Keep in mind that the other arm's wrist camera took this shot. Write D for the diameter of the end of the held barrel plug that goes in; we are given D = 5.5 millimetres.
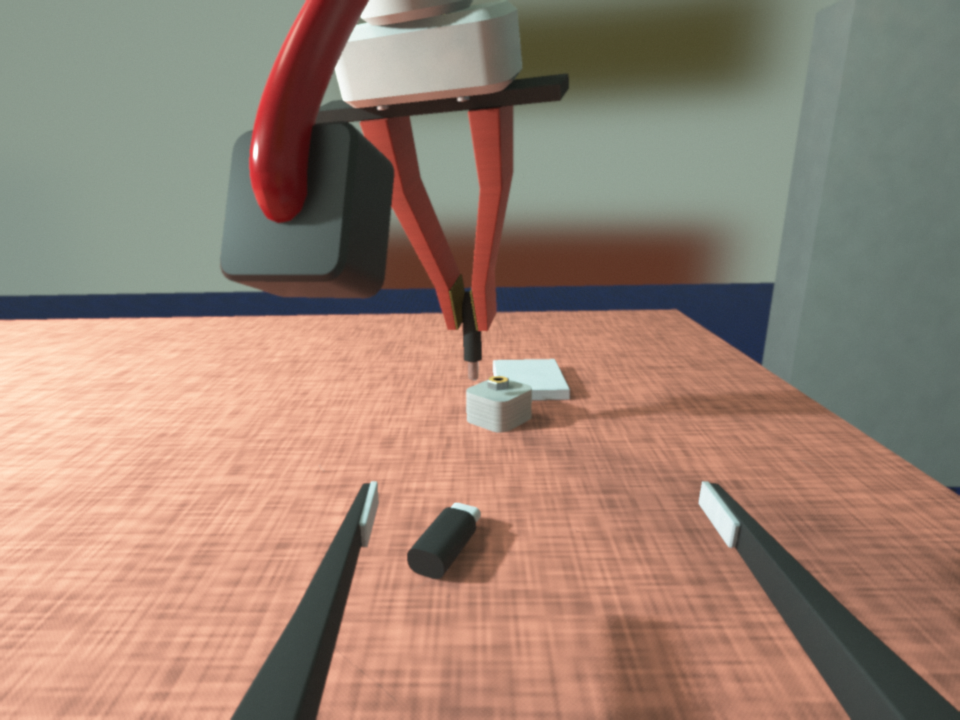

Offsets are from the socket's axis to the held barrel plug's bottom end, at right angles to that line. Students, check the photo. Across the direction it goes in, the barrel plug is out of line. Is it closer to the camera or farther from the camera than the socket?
Closer
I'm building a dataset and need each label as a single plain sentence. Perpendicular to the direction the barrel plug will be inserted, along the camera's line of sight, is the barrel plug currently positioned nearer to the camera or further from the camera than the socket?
It is positioned nearer to the camera.
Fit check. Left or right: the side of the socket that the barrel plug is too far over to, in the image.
Left
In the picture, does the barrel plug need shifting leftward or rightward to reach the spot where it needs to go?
It needs shifting rightward.
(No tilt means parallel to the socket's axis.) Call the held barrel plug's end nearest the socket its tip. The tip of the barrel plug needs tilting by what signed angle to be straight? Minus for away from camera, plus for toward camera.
-3.8°
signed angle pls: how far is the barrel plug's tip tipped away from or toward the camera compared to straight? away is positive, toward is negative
-3.8°
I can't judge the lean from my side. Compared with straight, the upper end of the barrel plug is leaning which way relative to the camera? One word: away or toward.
away
